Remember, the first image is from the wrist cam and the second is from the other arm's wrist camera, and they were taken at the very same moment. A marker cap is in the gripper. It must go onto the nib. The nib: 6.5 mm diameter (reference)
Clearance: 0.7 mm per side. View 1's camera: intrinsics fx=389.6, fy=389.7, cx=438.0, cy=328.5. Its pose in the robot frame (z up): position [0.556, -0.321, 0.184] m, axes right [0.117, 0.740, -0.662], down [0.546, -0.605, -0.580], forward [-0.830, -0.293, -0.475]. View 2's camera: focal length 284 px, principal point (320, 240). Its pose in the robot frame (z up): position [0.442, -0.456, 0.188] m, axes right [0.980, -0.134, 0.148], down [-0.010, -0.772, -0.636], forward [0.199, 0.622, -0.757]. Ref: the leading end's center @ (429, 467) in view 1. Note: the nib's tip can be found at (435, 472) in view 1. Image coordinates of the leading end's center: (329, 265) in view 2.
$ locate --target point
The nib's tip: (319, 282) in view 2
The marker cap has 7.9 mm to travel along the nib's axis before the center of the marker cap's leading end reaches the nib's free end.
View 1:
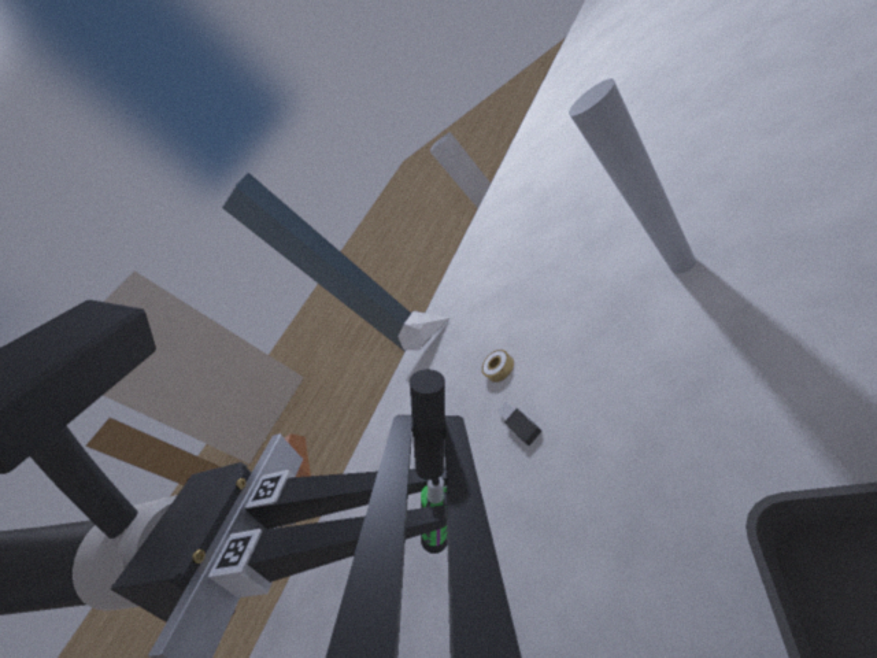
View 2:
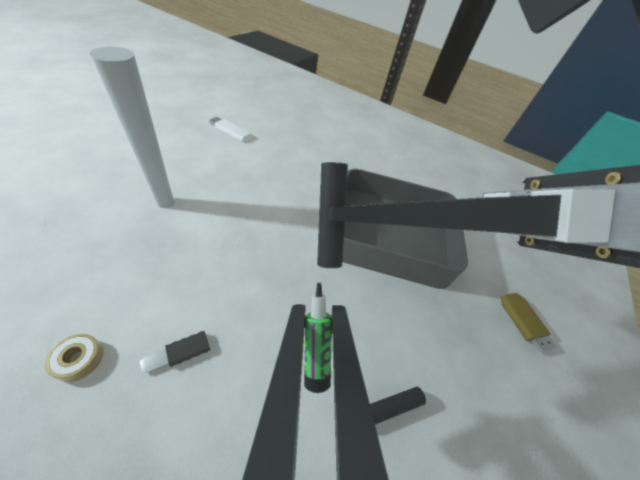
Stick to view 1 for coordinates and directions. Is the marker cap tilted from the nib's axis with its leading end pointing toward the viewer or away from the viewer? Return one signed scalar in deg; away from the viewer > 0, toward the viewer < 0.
1
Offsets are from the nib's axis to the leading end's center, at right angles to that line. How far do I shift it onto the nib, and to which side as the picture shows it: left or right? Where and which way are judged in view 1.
2.2 mm to the right
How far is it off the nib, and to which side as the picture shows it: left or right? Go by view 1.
2.2 mm to the left
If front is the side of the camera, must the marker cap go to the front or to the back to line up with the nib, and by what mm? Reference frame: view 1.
To the back, 4.0 mm.
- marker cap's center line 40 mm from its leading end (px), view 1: (427, 382)
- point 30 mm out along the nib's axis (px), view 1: (437, 414)
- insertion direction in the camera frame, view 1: [-0.02, 0.84, 0.55]
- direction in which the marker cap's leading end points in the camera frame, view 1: [0.01, 0.82, 0.57]
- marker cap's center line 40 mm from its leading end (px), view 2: (334, 165)
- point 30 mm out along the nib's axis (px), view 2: (320, 211)
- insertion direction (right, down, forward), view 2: [-0.02, 0.99, 0.13]
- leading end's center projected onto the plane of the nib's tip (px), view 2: (329, 284)
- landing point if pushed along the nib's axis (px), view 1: (429, 481)
